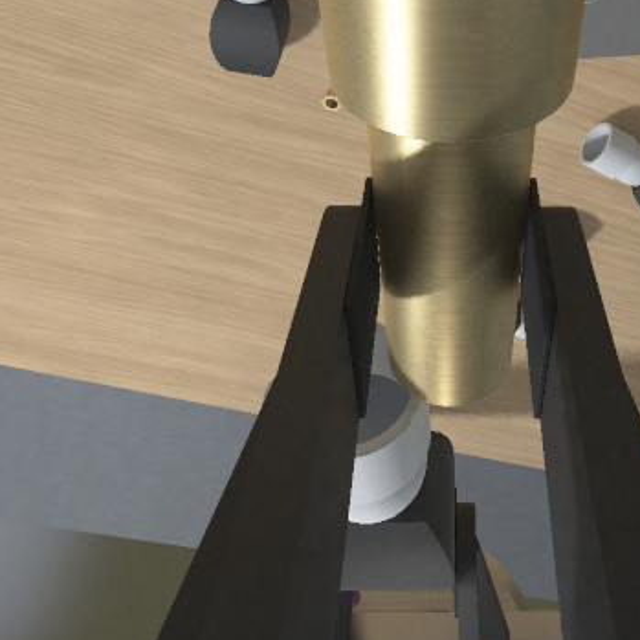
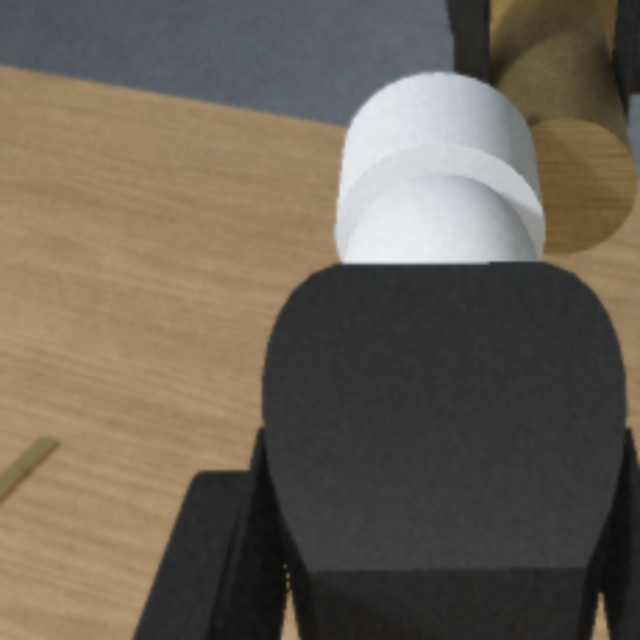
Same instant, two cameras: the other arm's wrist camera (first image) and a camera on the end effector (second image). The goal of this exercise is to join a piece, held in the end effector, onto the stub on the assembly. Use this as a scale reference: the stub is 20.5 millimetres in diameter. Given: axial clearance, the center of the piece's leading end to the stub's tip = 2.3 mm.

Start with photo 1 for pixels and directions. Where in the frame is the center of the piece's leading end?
(348, 383)

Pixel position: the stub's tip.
(450, 351)

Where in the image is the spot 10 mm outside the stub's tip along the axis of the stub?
(450, 385)

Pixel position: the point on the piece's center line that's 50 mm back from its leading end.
(381, 504)

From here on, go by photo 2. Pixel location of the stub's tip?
(562, 189)

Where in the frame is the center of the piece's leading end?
(439, 162)

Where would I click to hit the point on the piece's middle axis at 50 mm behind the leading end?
(444, 427)

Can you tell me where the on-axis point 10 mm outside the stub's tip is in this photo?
(566, 227)

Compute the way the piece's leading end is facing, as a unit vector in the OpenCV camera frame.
[-0.03, -0.71, 0.71]

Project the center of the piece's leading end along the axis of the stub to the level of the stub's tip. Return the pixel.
(440, 154)

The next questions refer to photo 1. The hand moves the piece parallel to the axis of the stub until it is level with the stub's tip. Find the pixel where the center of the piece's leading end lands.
(347, 375)

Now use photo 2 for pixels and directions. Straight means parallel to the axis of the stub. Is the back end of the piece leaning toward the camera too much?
No

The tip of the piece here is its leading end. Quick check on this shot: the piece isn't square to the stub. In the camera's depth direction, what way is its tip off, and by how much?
Toward the camera, 3.4°

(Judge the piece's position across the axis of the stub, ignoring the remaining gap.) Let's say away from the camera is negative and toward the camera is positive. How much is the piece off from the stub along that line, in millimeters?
+5.8 mm

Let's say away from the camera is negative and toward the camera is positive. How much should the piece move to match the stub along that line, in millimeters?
-5.8 mm

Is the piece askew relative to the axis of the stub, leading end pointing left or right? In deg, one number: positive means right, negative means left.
-2.1

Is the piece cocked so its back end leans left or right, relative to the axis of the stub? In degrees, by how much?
right, 2.1°

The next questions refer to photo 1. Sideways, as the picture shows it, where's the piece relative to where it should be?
Too far left

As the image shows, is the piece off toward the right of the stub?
No

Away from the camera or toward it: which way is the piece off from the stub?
toward

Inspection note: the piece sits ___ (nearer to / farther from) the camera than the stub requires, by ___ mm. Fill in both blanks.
Nearer to, 2.8 mm
